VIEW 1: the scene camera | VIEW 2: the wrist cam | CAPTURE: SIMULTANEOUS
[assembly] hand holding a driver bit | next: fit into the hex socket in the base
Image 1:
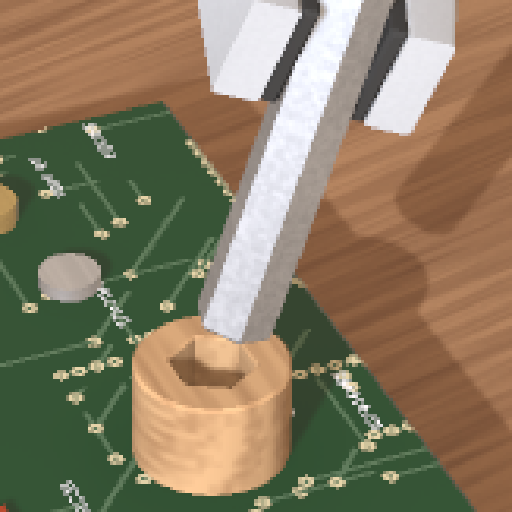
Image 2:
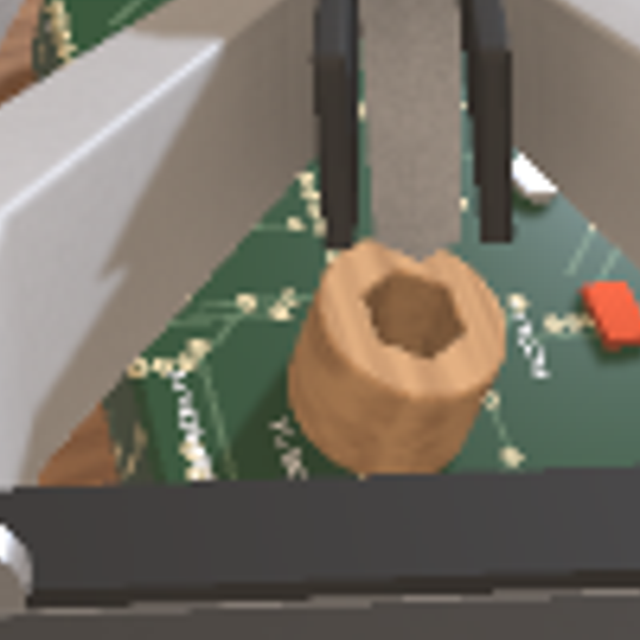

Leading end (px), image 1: [232, 326]
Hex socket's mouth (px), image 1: [212, 361]
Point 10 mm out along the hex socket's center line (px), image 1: [213, 289]
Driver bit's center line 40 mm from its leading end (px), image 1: [344, 13]
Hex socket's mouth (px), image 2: [414, 312]
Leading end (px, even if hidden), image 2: [417, 223]
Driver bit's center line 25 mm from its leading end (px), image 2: [410, 37]
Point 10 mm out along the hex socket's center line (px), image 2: [445, 240]
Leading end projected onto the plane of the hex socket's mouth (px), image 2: [395, 277]
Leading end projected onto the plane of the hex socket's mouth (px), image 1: [231, 380]
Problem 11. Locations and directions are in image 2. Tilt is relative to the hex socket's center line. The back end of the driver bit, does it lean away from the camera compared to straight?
No
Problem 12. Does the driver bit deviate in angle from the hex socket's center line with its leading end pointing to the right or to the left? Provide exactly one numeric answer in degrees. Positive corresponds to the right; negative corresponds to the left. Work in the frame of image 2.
15
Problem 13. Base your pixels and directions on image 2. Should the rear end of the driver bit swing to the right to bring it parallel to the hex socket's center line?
Yes
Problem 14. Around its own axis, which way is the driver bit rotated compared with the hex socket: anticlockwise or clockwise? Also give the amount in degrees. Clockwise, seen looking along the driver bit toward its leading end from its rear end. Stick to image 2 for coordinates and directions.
Clockwise, 17°
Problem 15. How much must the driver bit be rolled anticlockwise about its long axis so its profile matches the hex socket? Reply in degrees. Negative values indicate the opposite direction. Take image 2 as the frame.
17
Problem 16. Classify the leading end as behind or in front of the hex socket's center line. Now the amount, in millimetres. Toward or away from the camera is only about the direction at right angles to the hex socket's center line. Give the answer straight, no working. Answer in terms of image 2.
Behind, 2.9 mm
